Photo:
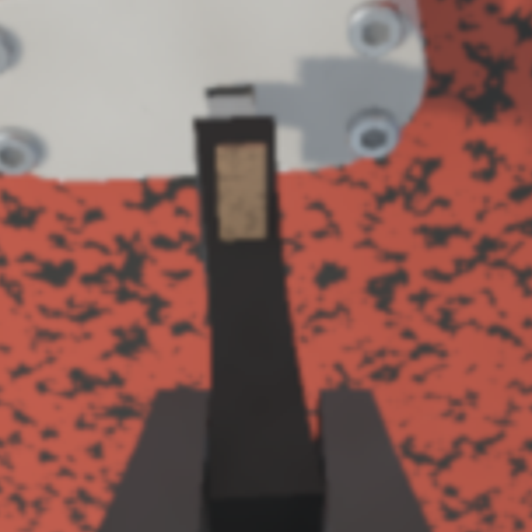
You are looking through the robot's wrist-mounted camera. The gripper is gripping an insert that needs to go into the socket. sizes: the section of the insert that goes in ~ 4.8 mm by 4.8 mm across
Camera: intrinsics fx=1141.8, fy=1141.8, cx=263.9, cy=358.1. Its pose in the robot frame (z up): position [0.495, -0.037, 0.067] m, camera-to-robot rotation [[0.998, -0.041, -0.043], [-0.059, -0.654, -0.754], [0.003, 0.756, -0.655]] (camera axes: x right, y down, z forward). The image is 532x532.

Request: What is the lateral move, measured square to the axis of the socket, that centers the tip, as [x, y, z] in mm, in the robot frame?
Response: [0.0, -1.4, 0.0]

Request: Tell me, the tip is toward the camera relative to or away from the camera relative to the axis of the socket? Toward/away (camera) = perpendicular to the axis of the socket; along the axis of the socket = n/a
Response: Toward

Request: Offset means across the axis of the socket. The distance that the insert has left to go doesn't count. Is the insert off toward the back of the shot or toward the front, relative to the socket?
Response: Toward the front

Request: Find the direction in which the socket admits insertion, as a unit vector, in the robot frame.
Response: [0.00, 0.00, -1.00]

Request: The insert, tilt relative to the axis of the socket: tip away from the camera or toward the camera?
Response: Away

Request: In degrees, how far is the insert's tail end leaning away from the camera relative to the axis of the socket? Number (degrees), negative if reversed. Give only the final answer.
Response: -5

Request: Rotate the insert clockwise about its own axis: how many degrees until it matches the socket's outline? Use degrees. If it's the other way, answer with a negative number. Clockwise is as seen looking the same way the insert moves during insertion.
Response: -3

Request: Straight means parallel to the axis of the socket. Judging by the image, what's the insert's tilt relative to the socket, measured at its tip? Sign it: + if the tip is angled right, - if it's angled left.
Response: -3°

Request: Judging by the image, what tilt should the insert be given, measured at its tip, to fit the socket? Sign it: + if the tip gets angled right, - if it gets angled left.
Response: 3°
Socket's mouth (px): [231, 106]
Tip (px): [230, 108]
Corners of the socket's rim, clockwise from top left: [204, 87], [253, 85], [256, 124], [209, 126]
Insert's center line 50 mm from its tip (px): [260, 481]
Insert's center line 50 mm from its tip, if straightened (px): [219, 514]
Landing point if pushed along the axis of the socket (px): [230, 95]
